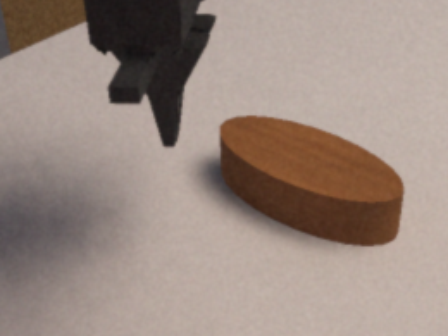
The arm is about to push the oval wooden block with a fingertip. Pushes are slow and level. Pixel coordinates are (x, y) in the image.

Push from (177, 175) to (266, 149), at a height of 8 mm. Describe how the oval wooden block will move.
It slides, and turns clockwise by about 25° (seen from above).
